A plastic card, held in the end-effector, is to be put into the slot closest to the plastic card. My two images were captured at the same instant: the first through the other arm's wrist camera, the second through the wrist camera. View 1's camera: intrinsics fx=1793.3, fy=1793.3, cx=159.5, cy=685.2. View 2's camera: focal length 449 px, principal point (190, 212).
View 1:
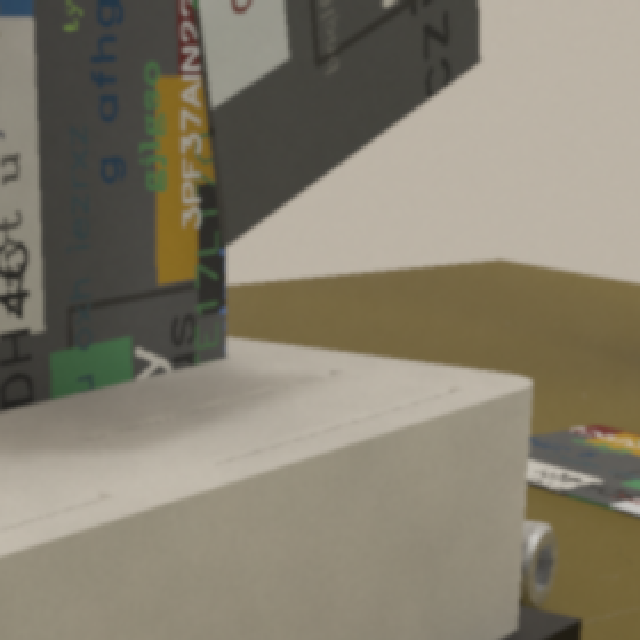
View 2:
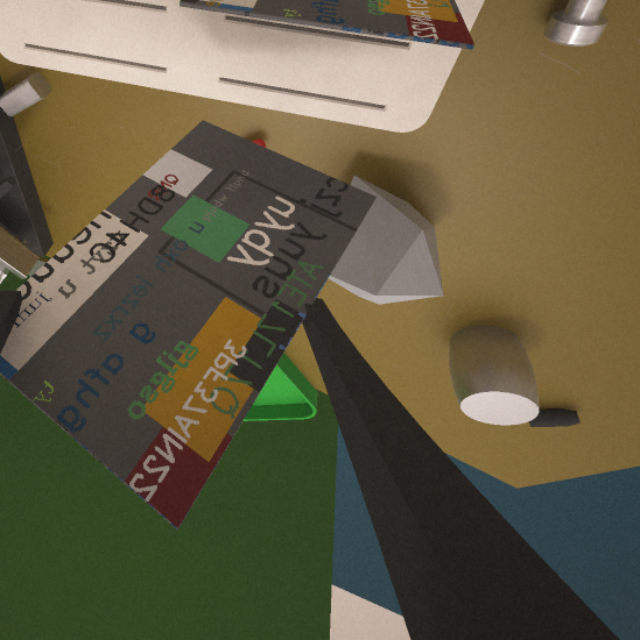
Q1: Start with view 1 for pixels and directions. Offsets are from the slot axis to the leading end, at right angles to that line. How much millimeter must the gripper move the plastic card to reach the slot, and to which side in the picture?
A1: 1.2 mm to the left
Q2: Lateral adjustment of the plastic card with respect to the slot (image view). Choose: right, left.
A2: Left
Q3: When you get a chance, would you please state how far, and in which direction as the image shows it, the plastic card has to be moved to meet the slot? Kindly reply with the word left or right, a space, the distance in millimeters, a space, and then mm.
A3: left 1.2 mm
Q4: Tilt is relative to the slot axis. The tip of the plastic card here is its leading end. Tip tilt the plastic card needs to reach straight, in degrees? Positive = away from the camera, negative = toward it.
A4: -20.1°
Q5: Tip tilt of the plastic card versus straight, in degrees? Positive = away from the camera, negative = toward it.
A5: +20.1°
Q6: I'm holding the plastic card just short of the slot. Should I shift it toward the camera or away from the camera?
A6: I should shift it away from the camera.
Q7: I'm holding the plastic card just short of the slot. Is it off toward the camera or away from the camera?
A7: It's off toward the camera.
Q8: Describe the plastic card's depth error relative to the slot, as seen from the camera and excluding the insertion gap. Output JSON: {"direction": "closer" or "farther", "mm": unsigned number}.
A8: {"direction": "closer", "mm": 1.8}
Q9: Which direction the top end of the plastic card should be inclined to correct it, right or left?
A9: It should be inclined to the right.
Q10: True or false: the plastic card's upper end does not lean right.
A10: true
